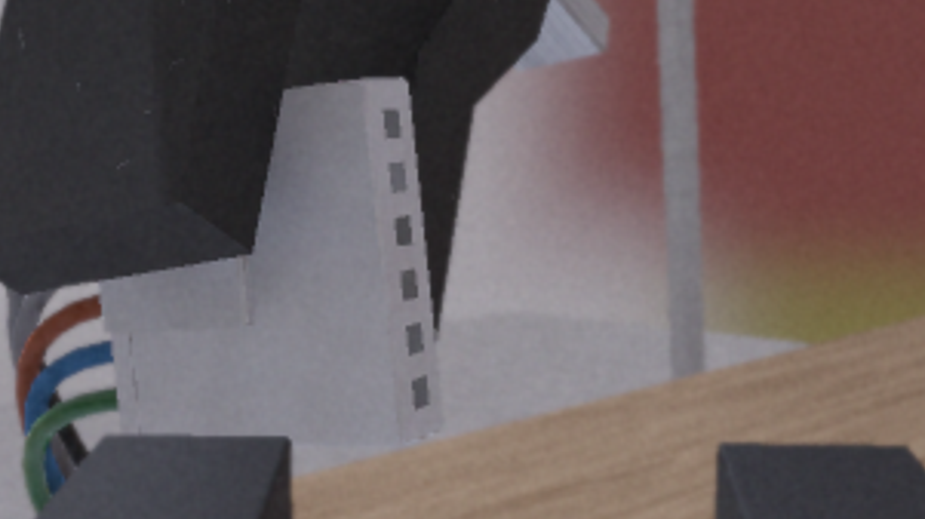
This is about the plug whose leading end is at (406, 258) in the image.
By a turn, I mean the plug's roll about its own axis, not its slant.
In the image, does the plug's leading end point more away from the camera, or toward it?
toward
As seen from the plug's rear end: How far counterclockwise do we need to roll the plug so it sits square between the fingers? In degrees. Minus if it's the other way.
32
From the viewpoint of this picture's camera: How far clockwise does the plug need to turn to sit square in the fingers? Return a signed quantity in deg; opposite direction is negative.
32
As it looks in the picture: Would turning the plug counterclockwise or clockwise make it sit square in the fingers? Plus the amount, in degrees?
clockwise, 32°
